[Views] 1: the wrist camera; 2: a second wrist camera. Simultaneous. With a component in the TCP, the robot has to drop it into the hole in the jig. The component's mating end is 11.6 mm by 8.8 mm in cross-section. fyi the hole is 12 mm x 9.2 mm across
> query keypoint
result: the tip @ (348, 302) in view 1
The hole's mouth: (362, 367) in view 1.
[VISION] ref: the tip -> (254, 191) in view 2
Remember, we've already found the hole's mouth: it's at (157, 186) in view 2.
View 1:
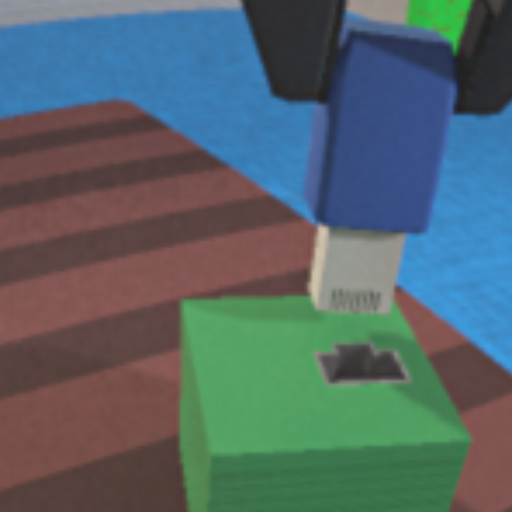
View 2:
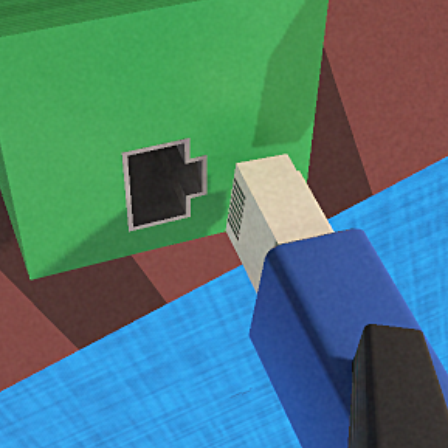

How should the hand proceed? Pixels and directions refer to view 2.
Tilt the component's tail end 2° towards the camera, pivoting on its tip. Twist it 4° counterclockwise, as seen from its tail end. Move the component 10 mm left and 4 mm towards the camera. Then push it straight in.
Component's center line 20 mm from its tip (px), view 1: (369, 182)
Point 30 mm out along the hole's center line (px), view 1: (393, 176)
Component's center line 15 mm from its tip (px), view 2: (302, 282)
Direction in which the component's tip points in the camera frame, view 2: [-0.38, -0.79, 0.49]
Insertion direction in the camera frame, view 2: [-0.37, -0.77, 0.53]
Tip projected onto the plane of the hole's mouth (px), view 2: (242, 168)
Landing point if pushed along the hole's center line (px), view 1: (344, 326)
